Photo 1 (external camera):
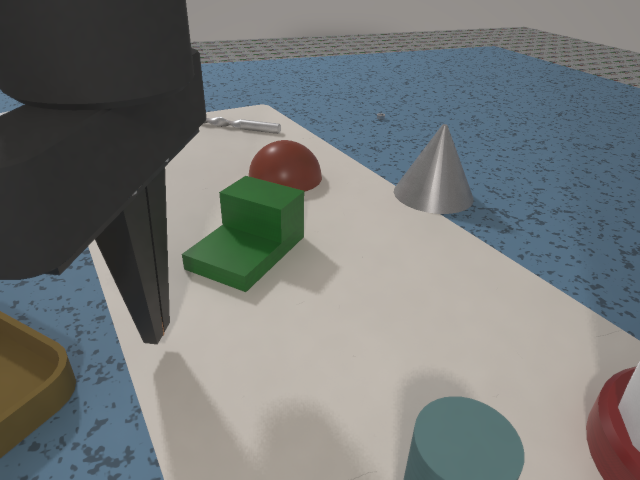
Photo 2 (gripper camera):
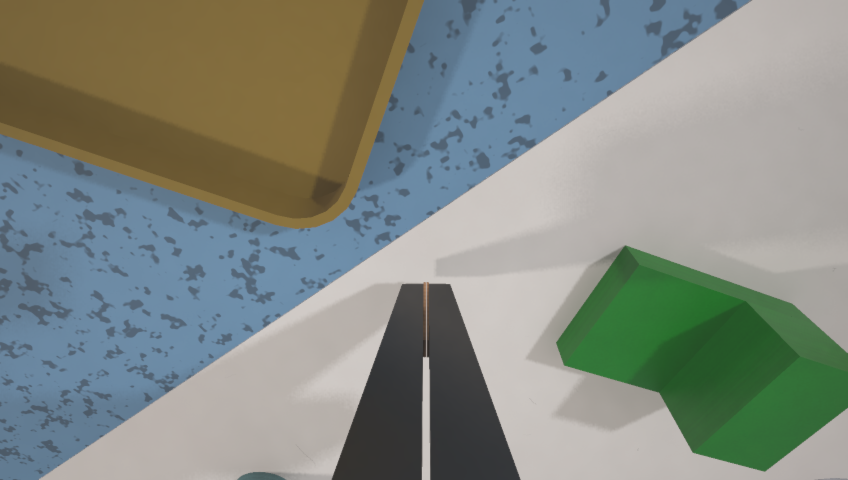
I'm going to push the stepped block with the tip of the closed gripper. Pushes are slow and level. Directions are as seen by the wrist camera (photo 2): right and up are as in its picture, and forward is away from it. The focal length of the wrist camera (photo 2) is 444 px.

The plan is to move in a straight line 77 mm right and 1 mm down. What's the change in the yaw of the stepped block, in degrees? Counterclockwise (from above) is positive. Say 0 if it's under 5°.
-11
